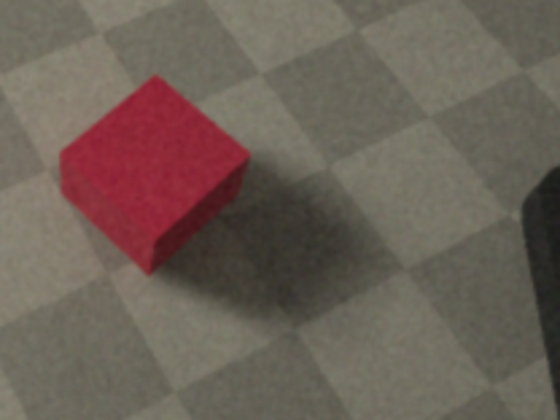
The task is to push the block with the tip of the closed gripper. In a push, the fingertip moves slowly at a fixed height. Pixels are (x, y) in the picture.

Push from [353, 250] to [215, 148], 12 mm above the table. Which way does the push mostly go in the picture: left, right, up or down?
left

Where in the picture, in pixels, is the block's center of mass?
[152, 174]

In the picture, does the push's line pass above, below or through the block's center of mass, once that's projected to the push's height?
Above it

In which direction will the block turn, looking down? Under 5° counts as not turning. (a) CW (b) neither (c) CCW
c
